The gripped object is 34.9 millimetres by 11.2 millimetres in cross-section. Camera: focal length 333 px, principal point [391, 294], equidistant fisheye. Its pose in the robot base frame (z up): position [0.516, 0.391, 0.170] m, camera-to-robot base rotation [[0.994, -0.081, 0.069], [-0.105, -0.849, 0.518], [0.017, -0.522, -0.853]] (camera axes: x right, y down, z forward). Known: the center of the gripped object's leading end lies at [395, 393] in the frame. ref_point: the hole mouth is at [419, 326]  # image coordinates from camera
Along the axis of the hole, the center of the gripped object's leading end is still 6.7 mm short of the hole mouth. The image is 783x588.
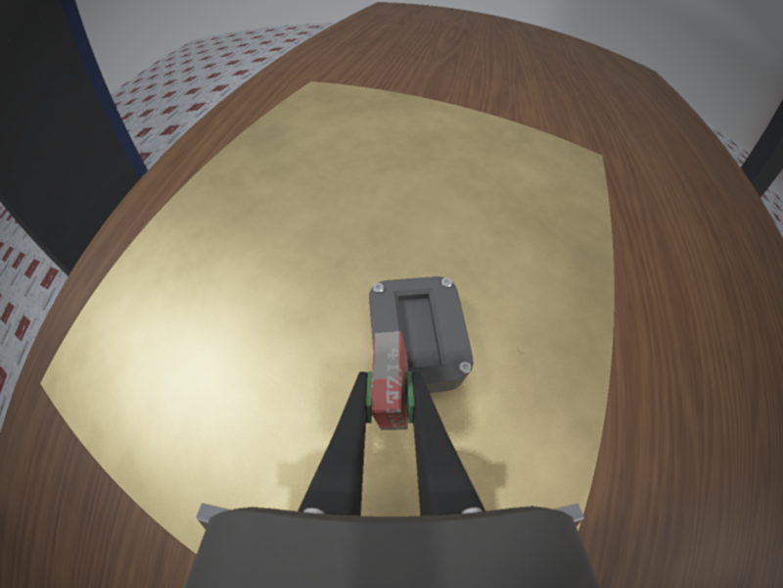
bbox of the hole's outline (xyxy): [398, 291, 442, 366]
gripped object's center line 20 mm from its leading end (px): [387, 372]
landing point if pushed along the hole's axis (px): [394, 396]
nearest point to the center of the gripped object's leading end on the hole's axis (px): [420, 320]
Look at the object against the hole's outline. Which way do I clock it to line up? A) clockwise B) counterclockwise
B
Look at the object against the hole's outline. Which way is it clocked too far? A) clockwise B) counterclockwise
A
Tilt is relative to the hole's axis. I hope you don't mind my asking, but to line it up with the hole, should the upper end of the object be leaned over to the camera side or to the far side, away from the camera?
Camera side
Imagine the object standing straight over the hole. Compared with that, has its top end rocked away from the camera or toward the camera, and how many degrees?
Away from the camera, 7 degrees.
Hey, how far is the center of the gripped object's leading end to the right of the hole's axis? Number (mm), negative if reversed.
-5.7
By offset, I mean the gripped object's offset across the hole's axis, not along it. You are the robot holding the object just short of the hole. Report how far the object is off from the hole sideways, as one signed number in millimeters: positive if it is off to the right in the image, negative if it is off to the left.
-5.7 mm
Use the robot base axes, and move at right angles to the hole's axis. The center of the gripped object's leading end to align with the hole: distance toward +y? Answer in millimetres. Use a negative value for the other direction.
34.4
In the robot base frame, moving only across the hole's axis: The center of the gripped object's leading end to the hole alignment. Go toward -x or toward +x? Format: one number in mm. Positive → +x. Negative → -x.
16.2
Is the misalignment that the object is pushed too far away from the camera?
No
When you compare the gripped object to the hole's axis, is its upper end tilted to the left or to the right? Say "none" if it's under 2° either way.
left
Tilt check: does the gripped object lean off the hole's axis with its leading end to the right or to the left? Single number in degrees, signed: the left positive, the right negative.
-11
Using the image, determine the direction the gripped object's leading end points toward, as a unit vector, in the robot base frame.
[0.15, -0.17, -0.97]
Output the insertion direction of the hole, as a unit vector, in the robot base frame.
[0.00, 0.00, -1.00]
